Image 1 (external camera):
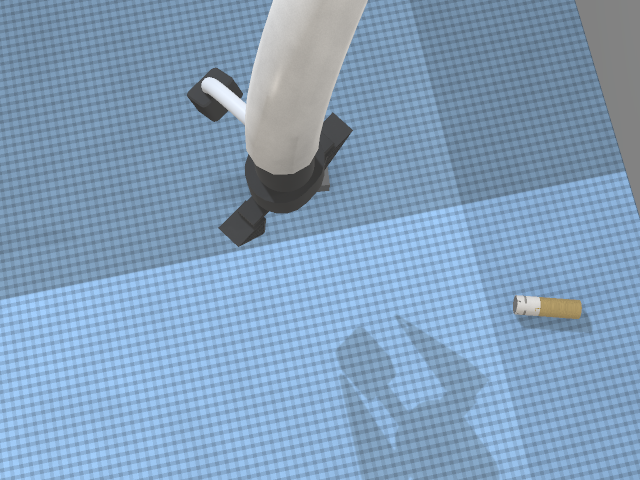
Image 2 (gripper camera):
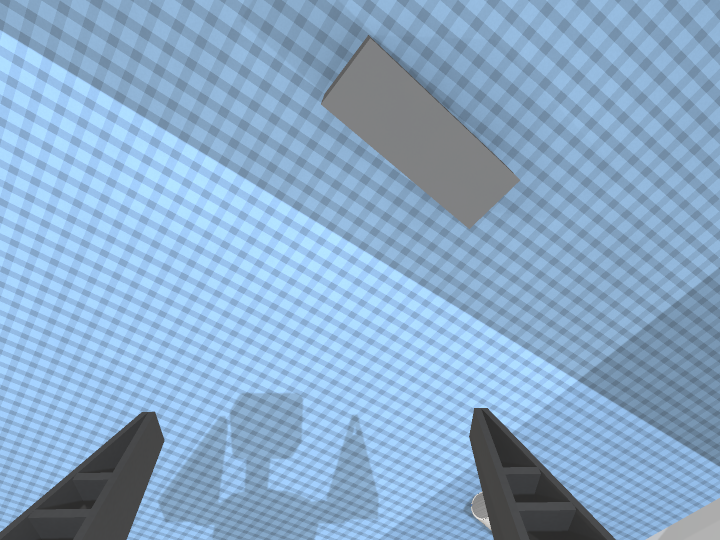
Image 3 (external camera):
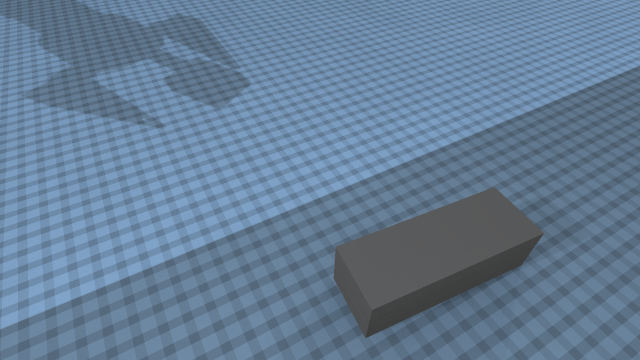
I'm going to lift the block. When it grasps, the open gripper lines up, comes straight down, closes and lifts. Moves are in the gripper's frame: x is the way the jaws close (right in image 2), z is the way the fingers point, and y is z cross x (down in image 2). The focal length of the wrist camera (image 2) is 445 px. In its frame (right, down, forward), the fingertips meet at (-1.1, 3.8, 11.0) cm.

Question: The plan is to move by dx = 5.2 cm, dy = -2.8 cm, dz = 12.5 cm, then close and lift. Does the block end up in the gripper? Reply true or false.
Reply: true
